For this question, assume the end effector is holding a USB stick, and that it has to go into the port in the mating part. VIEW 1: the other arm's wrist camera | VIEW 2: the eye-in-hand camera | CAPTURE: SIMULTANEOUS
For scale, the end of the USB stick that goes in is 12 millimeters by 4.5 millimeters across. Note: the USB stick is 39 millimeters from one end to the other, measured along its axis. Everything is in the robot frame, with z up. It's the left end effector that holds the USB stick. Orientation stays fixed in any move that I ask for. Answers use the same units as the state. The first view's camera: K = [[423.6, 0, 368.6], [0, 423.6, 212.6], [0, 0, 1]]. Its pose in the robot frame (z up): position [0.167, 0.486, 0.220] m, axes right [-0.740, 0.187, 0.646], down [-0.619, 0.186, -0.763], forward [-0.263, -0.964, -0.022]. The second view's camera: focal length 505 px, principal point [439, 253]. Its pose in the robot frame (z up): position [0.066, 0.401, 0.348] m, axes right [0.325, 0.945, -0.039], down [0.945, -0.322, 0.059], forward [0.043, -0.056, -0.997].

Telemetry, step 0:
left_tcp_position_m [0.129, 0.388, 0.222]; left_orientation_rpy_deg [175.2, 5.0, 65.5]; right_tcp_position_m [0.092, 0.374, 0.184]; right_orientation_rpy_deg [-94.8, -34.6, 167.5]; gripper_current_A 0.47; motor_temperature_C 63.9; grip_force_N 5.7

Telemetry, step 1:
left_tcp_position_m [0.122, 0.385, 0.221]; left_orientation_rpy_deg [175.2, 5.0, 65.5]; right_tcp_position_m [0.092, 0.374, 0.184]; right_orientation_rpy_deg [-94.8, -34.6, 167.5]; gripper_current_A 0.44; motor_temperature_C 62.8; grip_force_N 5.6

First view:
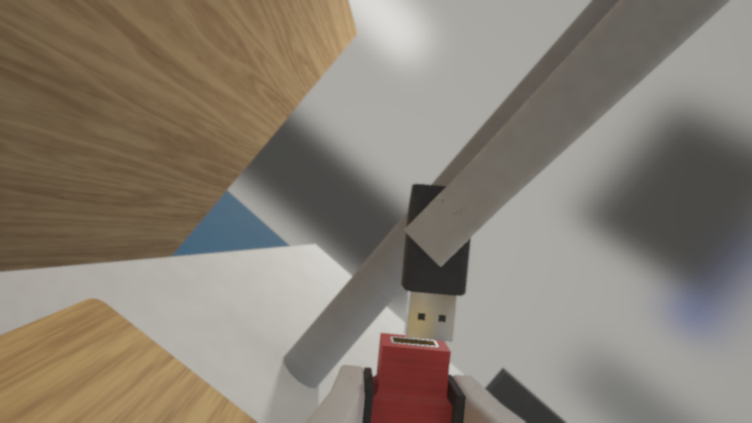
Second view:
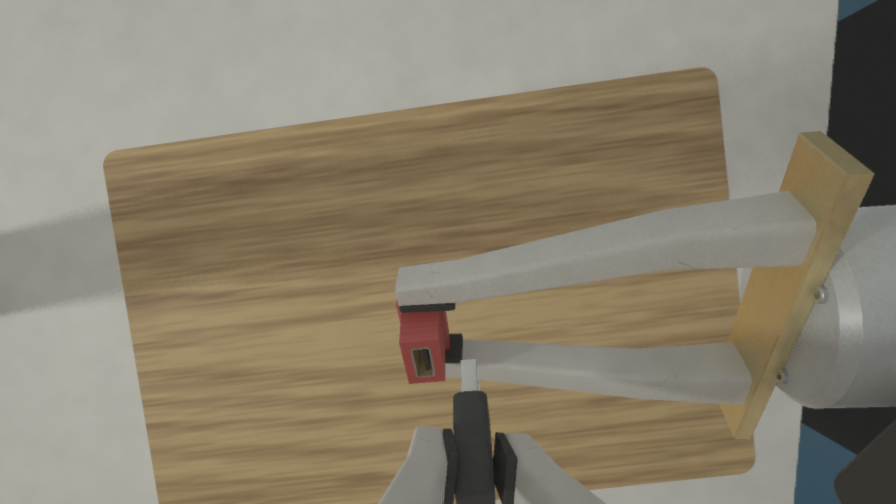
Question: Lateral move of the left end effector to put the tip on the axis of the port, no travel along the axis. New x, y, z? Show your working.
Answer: Now at [0.122, 0.385, 0.221]
Move by [-0.002, -0.014, -0.001]
x: 0.122 - 0.002 = 0.120
y: 0.385 - 0.014 = 0.371
z: 0.221 - 0.001 = 0.220
Final answer: [0.120, 0.371, 0.220]
